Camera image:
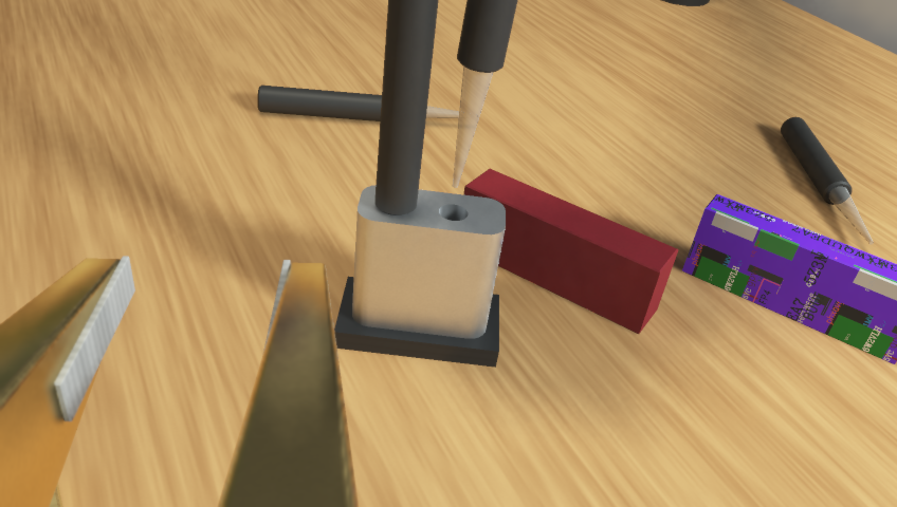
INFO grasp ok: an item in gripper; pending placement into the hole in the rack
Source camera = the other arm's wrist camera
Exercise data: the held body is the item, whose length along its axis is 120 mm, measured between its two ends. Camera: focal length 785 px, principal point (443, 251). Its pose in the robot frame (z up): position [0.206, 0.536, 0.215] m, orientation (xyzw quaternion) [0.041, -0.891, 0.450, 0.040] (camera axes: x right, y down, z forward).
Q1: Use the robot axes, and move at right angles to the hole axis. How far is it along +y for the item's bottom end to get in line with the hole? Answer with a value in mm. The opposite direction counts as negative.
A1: 0.7

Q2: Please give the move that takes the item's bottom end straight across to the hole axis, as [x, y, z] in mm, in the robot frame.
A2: [-0.6, 0.7, 0.0]

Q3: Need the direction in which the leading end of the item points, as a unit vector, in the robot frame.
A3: [0.05, 0.01, -1.00]

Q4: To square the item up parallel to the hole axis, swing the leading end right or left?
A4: right

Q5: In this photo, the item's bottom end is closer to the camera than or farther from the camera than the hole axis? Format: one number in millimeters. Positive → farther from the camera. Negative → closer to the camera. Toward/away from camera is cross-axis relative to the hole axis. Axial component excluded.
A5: 0.6

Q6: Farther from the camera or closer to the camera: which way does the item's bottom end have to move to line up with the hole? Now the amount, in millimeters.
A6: 0.6 mm closer

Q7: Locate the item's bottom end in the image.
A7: (455, 186)

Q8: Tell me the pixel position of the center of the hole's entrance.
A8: (453, 212)

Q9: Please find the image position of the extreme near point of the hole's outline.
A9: (452, 220)

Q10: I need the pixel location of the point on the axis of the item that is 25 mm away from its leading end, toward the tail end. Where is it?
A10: (468, 119)

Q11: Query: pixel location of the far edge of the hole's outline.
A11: (454, 204)

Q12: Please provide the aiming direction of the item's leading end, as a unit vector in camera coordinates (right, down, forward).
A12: [-0.16, 0.80, 0.58]

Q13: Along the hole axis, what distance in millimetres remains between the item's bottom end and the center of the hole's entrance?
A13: 10.0 mm

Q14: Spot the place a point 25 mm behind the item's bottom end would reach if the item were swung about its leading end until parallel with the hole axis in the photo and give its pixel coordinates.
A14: (464, 119)

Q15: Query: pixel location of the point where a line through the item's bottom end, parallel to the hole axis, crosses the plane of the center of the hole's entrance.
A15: (451, 211)
